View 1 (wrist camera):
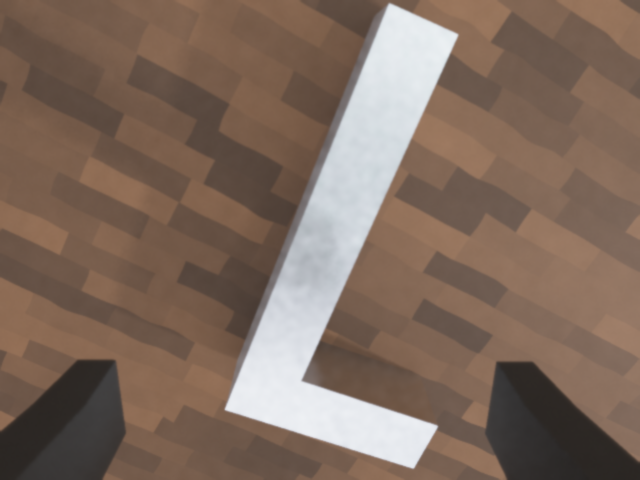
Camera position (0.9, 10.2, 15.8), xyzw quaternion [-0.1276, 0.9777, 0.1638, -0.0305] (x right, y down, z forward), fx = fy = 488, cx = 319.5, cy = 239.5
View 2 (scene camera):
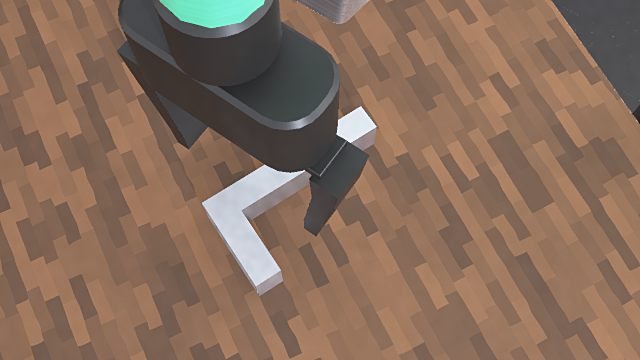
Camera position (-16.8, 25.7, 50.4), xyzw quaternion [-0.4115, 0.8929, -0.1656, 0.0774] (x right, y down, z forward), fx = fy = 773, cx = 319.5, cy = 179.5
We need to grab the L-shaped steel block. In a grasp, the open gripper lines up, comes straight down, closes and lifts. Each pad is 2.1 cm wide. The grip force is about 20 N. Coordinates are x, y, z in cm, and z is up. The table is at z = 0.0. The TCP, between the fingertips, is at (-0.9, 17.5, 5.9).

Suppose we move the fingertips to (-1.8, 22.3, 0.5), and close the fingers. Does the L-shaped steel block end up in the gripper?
No.
